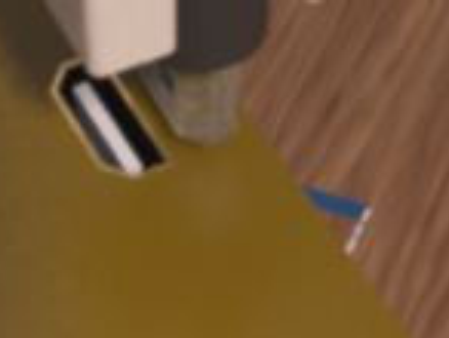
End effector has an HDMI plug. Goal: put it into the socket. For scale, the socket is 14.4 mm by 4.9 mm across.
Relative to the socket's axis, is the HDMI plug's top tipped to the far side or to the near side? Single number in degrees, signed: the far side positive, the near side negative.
-2
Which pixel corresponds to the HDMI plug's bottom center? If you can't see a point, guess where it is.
[176, 90]
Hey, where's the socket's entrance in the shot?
[105, 117]
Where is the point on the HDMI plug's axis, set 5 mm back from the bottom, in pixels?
[175, 38]
